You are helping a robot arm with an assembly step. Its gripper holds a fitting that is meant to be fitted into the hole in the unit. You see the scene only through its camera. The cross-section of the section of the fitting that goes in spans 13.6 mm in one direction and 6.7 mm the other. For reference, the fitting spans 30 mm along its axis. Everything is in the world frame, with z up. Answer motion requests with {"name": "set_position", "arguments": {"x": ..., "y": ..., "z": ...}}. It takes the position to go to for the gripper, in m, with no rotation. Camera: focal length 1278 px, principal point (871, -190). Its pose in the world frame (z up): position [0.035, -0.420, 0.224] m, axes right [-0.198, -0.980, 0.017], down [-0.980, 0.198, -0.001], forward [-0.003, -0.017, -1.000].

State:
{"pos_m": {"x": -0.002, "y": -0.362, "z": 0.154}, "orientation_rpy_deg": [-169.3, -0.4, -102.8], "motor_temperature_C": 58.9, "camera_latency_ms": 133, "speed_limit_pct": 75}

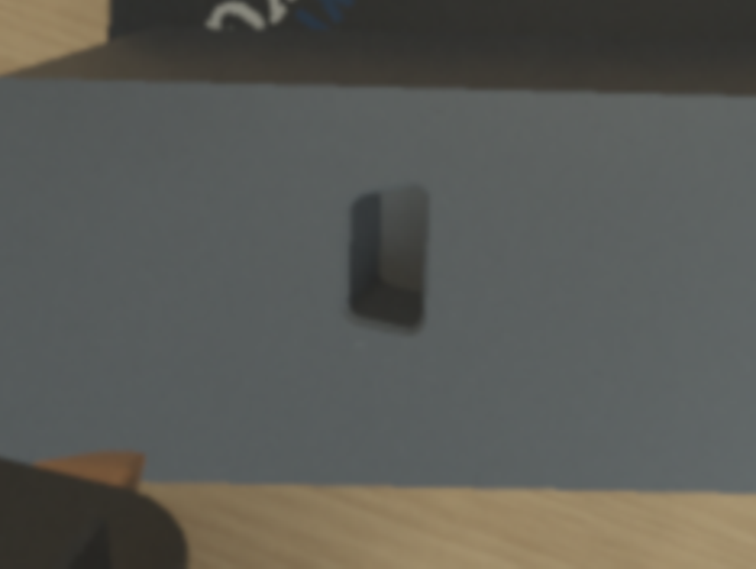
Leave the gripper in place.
{"name": "set_position", "arguments": {"x": -0.002, "y": -0.362, "z": 0.154}}
